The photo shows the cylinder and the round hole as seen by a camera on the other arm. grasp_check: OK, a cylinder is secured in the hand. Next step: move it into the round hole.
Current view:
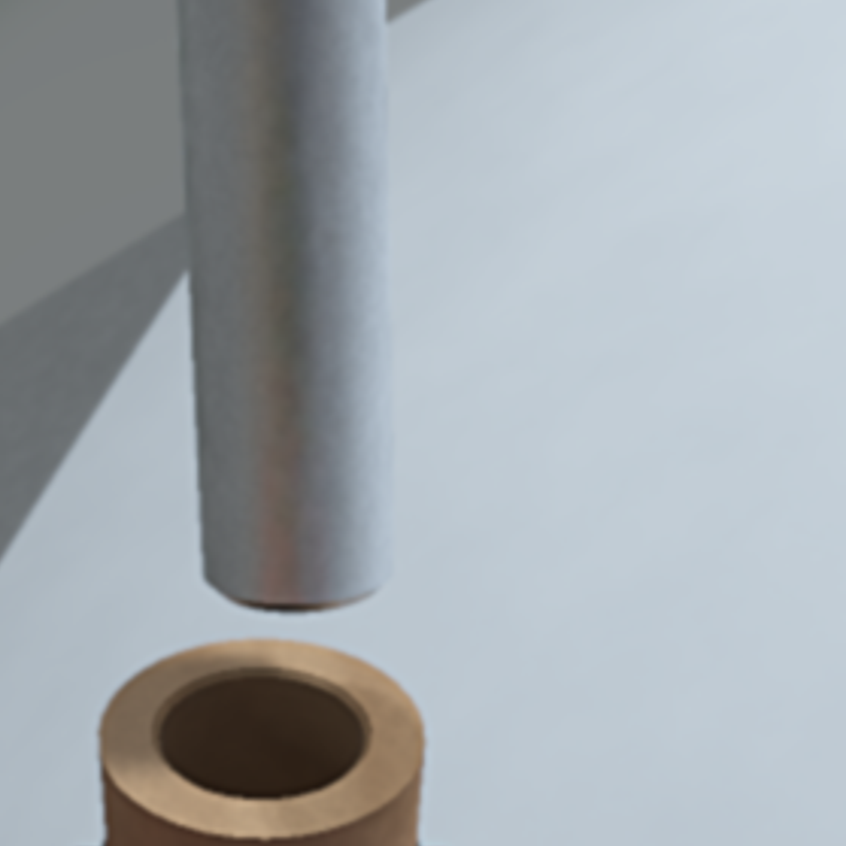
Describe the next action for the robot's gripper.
Tilt the cylinder's back end 2.4° to the right and 12.0° nearer to the camera, pivoting on its tip. Move the cylinder 2.5 mm to the left and 4.8 mm nearer to the camera. Then slide it straight in.
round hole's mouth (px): (261, 730)
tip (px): (298, 584)
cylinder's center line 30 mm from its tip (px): (286, 163)
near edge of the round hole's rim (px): (259, 795)
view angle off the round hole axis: 52.7°
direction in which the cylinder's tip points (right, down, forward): [0.03, 0.94, 0.33]
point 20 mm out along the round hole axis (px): (262, 487)
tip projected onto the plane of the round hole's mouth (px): (296, 692)
